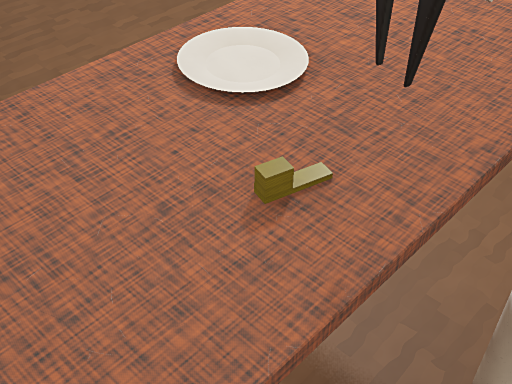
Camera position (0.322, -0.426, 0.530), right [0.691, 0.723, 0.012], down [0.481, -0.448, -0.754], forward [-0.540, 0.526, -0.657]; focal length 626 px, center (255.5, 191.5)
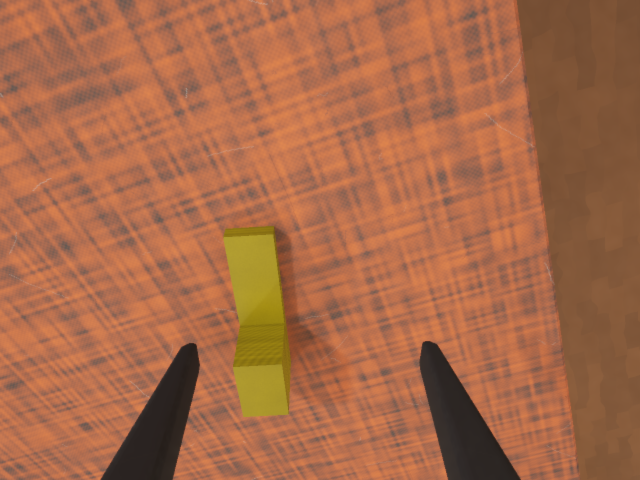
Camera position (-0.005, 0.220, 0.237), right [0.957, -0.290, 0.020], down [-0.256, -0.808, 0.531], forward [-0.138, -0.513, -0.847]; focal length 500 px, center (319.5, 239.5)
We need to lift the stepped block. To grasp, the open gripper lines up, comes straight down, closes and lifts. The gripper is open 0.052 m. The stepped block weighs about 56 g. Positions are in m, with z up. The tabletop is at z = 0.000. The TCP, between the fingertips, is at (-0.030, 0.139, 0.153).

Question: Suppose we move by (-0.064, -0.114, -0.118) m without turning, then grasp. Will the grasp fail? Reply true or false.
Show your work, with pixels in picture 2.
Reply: Open fingertips: (215, 367) and (307, 366)
Their height above the table: 0.034 m
Way in: clear.
The fingers overlap it by 0.008 m from their tips.
Width at the pads: 0.026 m
Once gripped, the pads press on it head-on.
Weight: about 56 g
Center of mass: (262, 343), 0.002 m horizontally from the middle of where it's gripped
The pads can hold that.
Answer: false

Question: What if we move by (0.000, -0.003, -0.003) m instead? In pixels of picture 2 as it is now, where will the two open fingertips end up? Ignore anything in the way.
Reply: (206, 354) and (420, 352)

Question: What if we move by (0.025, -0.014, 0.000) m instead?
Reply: (319, 371) and (534, 369)
